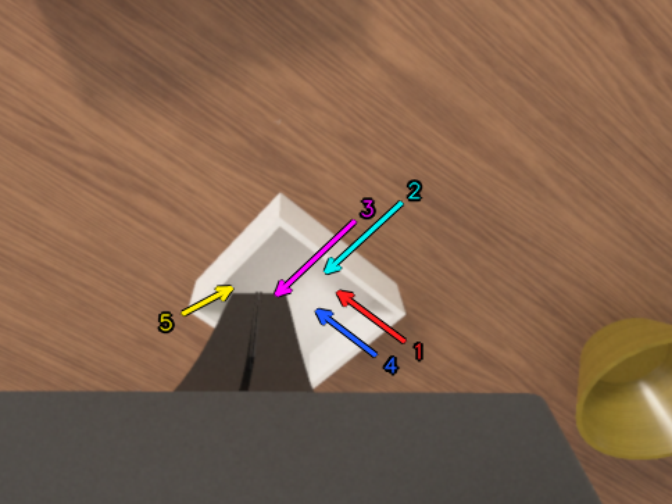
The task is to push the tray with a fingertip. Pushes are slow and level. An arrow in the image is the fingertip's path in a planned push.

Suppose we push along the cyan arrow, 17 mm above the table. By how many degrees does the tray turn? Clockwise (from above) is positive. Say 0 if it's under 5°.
0
